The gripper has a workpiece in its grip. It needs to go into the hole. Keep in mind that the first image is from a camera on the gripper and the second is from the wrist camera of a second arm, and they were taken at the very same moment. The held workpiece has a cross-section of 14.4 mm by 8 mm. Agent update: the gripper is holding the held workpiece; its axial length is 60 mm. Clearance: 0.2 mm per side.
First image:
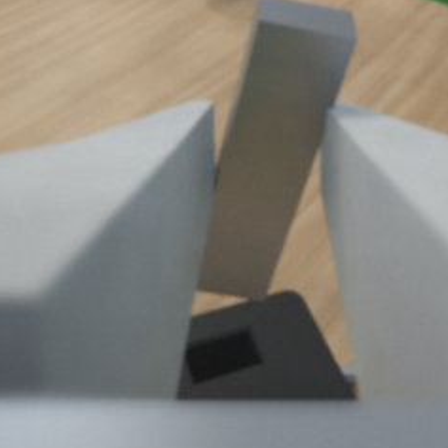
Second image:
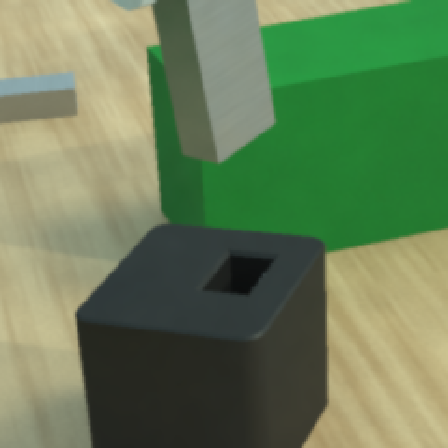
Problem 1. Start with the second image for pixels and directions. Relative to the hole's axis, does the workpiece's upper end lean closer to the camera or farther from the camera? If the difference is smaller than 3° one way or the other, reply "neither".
closer
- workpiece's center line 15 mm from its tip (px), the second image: [213, 52]
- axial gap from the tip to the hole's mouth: 24 mm
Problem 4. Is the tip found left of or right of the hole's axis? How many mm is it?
0 mm
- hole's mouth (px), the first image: [223, 353]
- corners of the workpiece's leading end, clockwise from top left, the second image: [182, 154], [239, 114], [275, 122], [218, 163]
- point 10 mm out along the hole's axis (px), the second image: [234, 218]
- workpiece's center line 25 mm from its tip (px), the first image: [255, 187]
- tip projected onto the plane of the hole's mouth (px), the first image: [223, 354]
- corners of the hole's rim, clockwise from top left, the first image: [183, 347], [248, 328], [262, 360], [195, 381]
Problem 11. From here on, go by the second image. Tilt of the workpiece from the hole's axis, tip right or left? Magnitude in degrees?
7° right
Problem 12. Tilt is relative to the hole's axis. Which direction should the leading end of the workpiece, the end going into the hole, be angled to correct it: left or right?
left
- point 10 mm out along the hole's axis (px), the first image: [225, 324]
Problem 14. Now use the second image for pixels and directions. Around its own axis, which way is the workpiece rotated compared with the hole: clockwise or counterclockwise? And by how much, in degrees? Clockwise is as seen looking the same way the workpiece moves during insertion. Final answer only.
22° clockwise
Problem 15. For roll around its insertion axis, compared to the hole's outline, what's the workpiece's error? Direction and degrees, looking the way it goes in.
Clockwise 22°
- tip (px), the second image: [229, 138]
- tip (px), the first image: [228, 278]
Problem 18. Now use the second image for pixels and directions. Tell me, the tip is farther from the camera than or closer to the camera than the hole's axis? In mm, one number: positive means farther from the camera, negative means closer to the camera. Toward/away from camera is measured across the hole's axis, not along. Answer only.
0
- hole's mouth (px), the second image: [237, 271]
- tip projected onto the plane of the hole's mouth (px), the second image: [236, 271]
